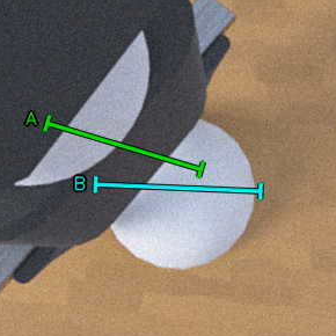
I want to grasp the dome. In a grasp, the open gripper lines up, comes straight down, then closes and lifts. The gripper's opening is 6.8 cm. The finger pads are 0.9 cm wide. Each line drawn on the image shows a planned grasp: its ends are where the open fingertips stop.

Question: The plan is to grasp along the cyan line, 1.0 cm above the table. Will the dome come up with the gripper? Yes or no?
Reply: Yes
